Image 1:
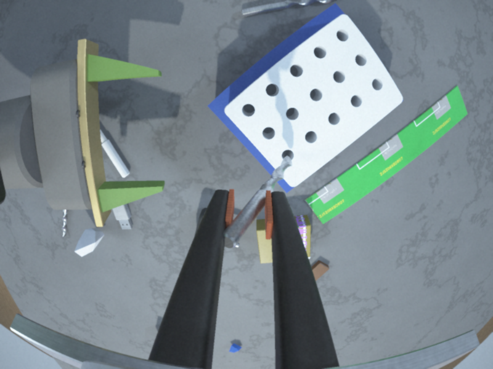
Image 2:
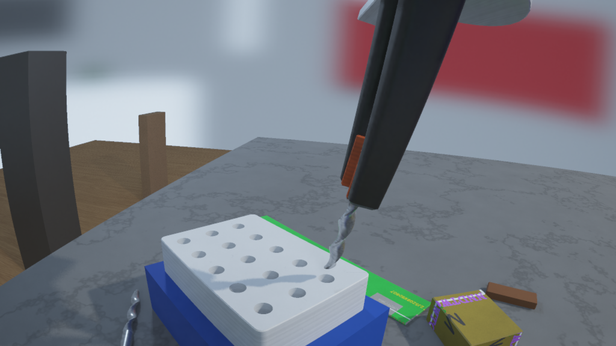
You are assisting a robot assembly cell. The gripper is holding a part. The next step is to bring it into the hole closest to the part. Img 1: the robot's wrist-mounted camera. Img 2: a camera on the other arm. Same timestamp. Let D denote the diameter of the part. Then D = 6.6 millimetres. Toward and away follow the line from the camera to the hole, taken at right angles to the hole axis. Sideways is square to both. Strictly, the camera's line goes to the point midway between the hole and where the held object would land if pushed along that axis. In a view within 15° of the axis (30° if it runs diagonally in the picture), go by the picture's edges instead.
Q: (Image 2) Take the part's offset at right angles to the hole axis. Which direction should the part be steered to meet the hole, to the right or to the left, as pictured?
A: It should be steered to the left.
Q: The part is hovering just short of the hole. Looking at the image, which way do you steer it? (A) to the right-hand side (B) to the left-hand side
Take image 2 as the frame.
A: B
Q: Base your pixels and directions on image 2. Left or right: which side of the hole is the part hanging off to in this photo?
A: right
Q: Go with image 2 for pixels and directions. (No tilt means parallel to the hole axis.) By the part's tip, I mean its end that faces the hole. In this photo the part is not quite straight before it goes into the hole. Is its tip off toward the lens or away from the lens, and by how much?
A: Away from the lens, 22°
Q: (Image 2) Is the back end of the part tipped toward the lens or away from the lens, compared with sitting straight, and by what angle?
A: Toward the lens, 22°
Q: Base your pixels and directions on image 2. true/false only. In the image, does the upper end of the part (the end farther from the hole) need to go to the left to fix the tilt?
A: true
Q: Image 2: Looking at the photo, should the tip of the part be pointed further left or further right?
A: It should be pointed further right.
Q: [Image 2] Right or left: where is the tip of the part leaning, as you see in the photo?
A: left
